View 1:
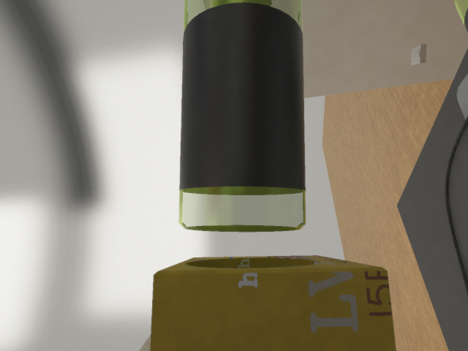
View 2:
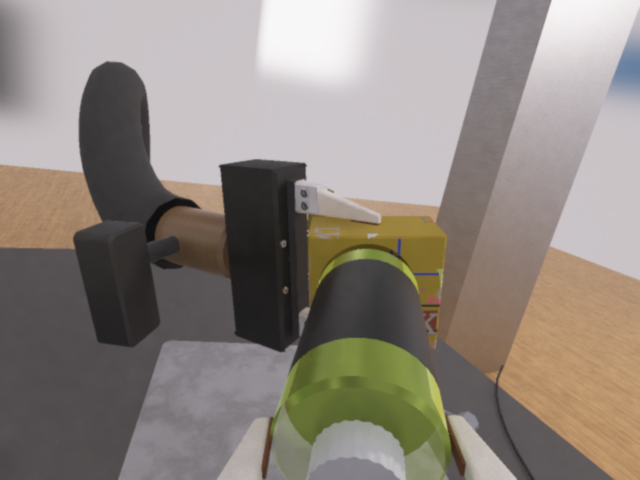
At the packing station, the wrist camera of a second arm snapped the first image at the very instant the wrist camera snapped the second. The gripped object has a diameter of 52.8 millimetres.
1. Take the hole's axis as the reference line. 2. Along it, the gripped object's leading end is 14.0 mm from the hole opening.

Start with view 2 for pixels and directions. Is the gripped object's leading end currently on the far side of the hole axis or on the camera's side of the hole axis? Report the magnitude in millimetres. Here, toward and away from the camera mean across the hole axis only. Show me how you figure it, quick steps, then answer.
View 2: leading end at (367, 294), hole at (366, 289)
View 1: leading end at (242, 227), hole at (252, 261)
Let g be the gap along the axis, d the offset away from view 2's camera, and s the offset to the right in view 2
s ≈ 0.0 mm
In view 2 it looks 2.6 mm out along the axis: 0.43 g + 0.9 d = 2.6
In view 1 it looks 14.0 mm out along the axis: 1.0 g + 0.02 d + 0.07 s = 14.0
Solving: g = 14.1 mm, d = -3.8 mm
Answer: 3.8 mm to the camera's side
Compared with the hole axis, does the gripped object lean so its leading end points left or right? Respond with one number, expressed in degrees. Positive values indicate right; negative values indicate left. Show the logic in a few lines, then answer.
Leading end at (367, 294)
50 mm back along its center line: (364, 349)
If it were straight, that would be at (376, 348)
The difference has a component of 12.6 px left
At about 2.44 px/mm, that's 12.6 / 2.44 = 5.2 mm
Its rear end leans asin(5.2 / 50) = 6° that way, so its leading end points right
Answer: 6
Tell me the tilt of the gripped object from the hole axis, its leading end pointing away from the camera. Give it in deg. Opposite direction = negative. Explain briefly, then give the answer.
Leading end at (367, 294)
50 mm back along its center line: (364, 349)
If it were straight, that would be at (376, 348)
The difference has a component of 0.1 px away from the camera
At about 2.09 px/mm, that's 0.1 / 2.09 = 0.0 mm
Its rear end leans asin(0.0 / 50) = 0° that way
Answer: 0
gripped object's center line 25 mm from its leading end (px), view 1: (242, 169)
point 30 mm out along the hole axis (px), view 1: (250, 190)
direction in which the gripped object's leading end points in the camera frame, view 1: [0.00, 1.00, -0.09]
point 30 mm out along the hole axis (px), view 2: (370, 315)
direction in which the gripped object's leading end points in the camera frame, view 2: [0.12, -0.36, 0.93]
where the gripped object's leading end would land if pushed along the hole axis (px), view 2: (365, 283)
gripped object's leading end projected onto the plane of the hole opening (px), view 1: (242, 262)
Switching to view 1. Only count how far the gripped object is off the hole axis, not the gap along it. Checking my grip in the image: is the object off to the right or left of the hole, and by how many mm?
Left, 3.8 mm
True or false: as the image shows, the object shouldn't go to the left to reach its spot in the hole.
True
